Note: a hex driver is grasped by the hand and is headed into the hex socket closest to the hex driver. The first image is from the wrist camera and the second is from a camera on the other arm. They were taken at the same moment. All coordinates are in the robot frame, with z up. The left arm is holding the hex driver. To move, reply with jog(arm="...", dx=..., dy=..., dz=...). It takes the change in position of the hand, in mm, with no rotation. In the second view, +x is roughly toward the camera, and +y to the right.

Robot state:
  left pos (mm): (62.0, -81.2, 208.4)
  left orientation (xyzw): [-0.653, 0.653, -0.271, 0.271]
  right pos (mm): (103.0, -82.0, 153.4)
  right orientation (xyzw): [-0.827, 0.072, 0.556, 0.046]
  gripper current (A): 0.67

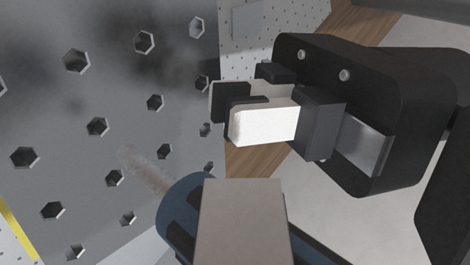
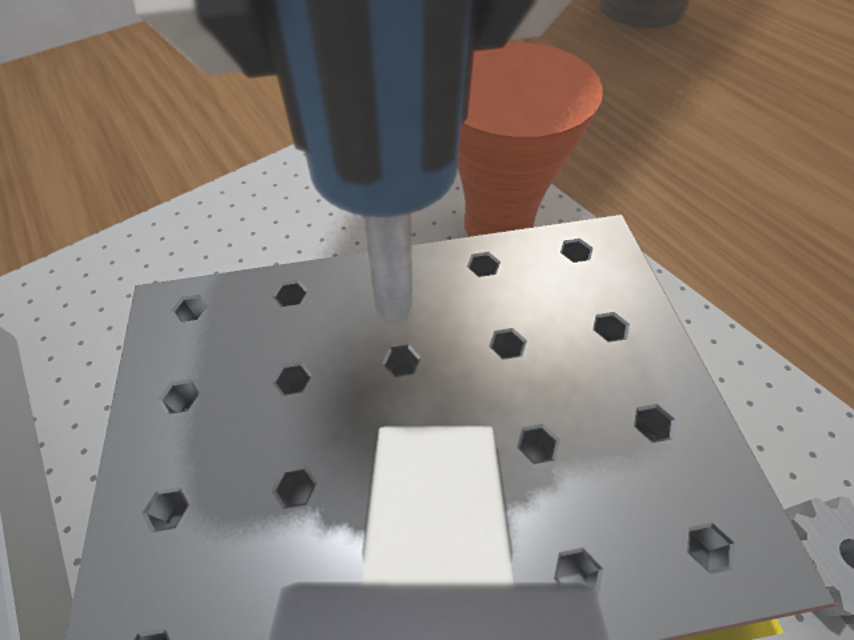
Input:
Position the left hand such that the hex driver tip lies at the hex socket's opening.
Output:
jog(arm="left", dx=0.3, dy=0.0, dz=-24.2)
